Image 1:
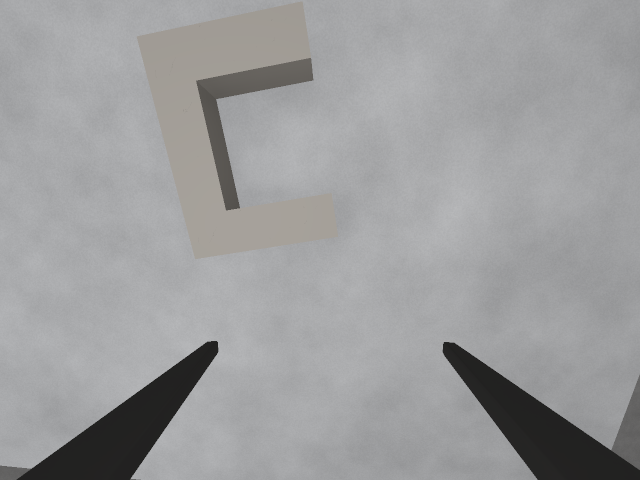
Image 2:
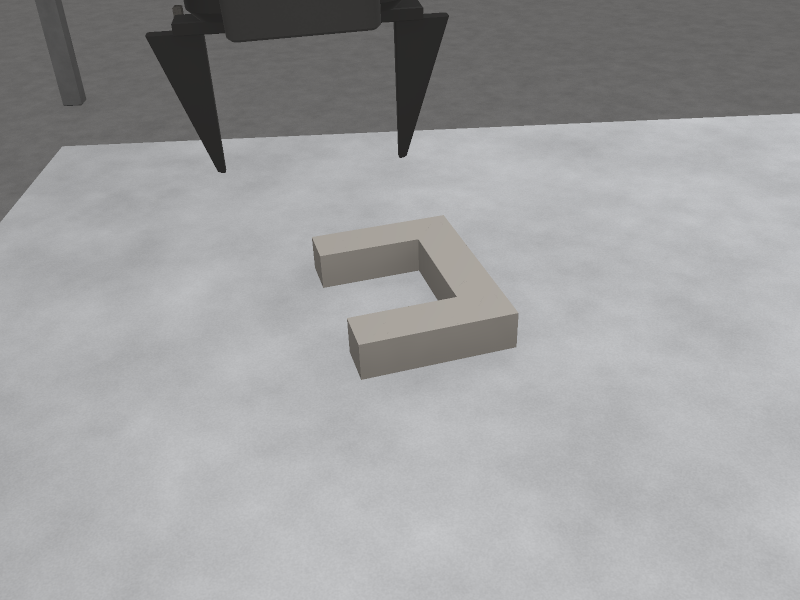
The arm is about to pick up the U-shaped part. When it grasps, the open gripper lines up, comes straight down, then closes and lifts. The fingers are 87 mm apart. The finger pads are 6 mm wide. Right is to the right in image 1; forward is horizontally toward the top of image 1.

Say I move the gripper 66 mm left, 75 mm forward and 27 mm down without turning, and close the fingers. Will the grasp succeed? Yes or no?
Yes
